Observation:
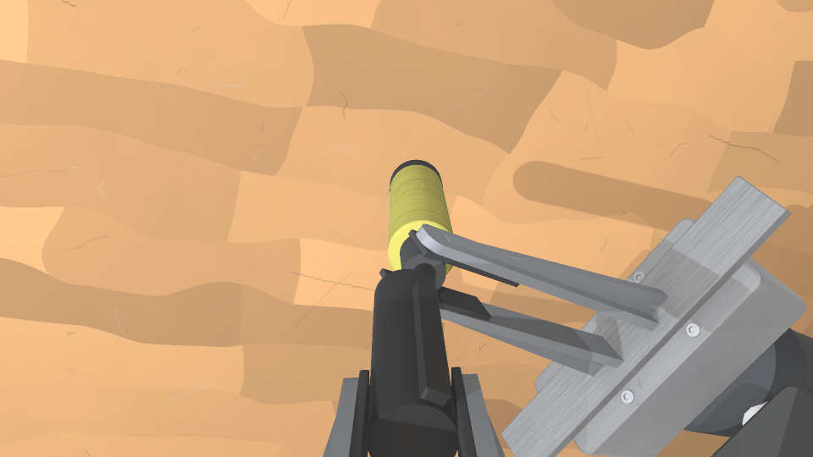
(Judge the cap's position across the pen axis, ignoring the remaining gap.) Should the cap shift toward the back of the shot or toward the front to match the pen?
Toward the front

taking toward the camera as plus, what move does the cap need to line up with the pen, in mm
+0.9 mm

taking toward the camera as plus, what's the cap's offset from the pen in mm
-0.9 mm

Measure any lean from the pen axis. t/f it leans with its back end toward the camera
false

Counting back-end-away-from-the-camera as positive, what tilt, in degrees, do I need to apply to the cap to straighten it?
-1.6 degrees

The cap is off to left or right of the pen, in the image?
Left

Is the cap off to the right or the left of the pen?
It's off to the left.

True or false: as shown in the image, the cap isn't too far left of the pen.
False
